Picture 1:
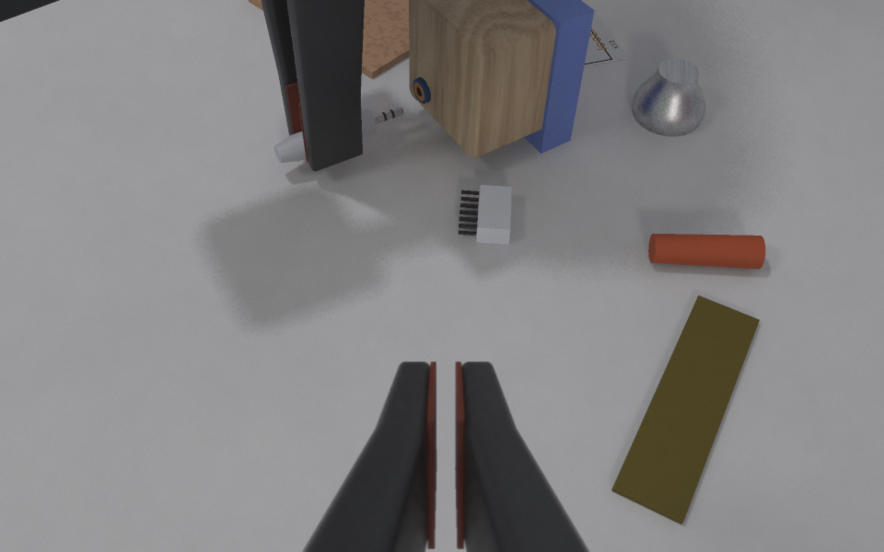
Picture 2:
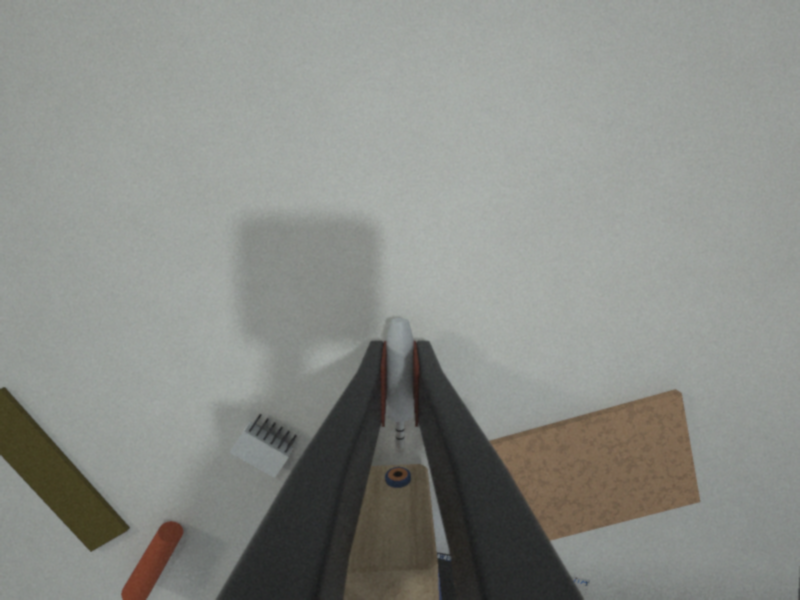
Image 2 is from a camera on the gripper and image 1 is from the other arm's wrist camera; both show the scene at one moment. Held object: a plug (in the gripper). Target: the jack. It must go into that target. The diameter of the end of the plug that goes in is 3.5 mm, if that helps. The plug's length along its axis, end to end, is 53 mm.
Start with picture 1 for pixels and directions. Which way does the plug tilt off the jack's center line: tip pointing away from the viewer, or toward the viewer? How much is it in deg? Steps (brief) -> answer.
If it were straight, the plug would be seen about 67° from end-on
It's seen about 69° from end-on
Its tail end leans 69 - 67 = 2° away from the viewer, so its tip points toward the viewer
Final answer: 2° toward

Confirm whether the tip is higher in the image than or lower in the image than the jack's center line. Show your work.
Tip at (402, 110), jack at (419, 91)
Gap along the axis ≈ 7.3 mm
Pushed straight in, it lands at (417, 104)
Its miss has a component of 10.9 px toward the bottom of the picture
Scale that way ≈ 2.56 px/mm
Offset = 10.9 / 2.56 = 4.3 mm
Final answer: lower

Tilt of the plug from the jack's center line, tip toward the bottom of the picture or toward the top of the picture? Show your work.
Tip at (402, 110)
50 mm back along its center line: (286, 151)
If it were straight, that would be at (288, 155)
The difference has a component of 4.5 px toward the top of the picture
At about 2.69 px/mm, that's 4.5 / 2.69 = 1.7 mm
Its tail end leans asin(1.7 / 50) = 2° that way, so its tip points toward the bottom of the picture
Final answer: down

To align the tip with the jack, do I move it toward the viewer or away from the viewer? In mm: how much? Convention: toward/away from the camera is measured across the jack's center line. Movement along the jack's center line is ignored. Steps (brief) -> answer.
Picture 1: tip at (402, 110), jack at (419, 91)
Picture 2: tip at (399, 447), jack at (397, 474)
Let g be the gap along the axis, d the offset away from picture 1's camera, and s the offset downward in picture 1
s ≈ 4.3 mm
In picture 1 it looks 9.0 mm out along the axis: 0.91 g + 0.41 d = 9.0
In picture 2 it looks 1.5 mm across the axis (right is positive): 0.75 d - 0.66 s = 1.5
Solving: g = 7.3 mm, d = 5.8 mm
Final answer: 5.8 mm toward
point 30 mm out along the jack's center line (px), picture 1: (352, 117)
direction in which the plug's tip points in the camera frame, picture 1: [0.86, -0.38, 0.33]
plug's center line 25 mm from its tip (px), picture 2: (399, 390)
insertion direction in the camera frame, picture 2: [0.05, 0.98, 0.21]
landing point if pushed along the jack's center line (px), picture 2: (400, 463)

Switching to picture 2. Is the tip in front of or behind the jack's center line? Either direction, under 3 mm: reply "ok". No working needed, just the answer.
behind
